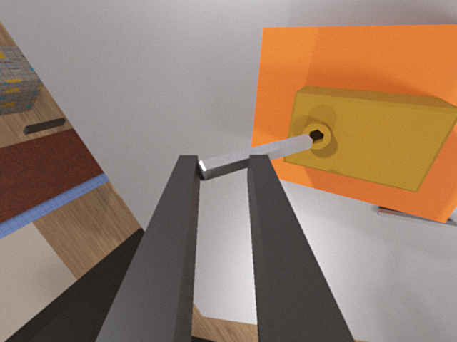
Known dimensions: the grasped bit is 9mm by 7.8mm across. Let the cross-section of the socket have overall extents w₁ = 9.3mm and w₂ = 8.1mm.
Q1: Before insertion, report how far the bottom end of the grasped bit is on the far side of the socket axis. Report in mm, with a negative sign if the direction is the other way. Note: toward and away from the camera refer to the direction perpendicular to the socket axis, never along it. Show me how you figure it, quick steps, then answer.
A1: Tip at (306, 141), socket at (315, 136)
Gap along the axis ≈ 18.3 mm
Pushed straight in, it lands at (311, 131)
Its miss has a component of 3.5 px towards the camera
Scale that way ≈ 1.68 px/mm
Offset = 3.5 / 1.68 = 2.1 mm
Answer: -2.1

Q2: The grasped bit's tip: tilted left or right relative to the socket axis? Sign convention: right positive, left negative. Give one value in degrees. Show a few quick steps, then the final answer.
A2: Tip at (306, 141)
50 mm back along its center line: (226, 164)
If it were straight, that would be at (283, 189)
The difference has a component of 65.4 px left
At about 2.65 px/mm, that's 65.4 / 2.65 = 24.7 mm
Its rear end leans asin(24.7 / 50) = 30° that way, so its tip points right
Answer: 30
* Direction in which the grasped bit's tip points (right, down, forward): [0.85, -0.24, 0.48]
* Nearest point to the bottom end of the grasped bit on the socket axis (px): (311, 147)
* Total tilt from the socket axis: 30°
